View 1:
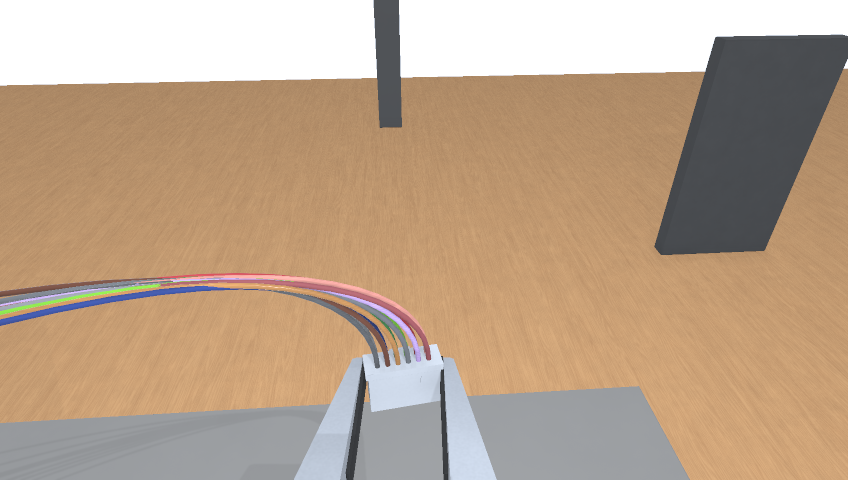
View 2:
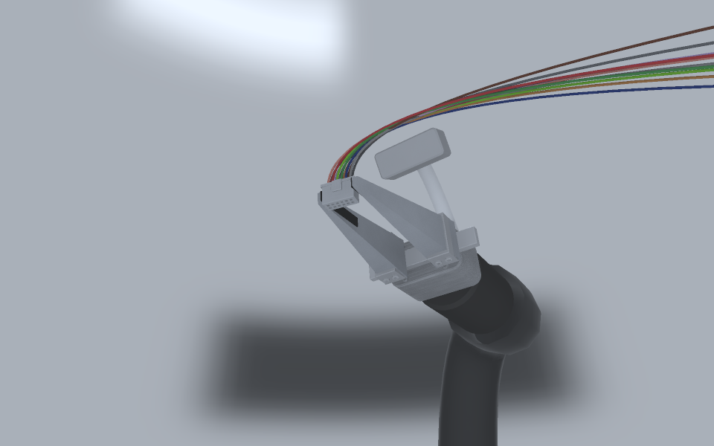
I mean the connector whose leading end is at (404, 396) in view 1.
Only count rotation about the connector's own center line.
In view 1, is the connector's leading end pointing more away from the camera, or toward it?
away

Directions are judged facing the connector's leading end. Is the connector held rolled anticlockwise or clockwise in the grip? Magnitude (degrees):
clockwise, 12 degrees

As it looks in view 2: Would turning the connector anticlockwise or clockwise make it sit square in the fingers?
anticlockwise
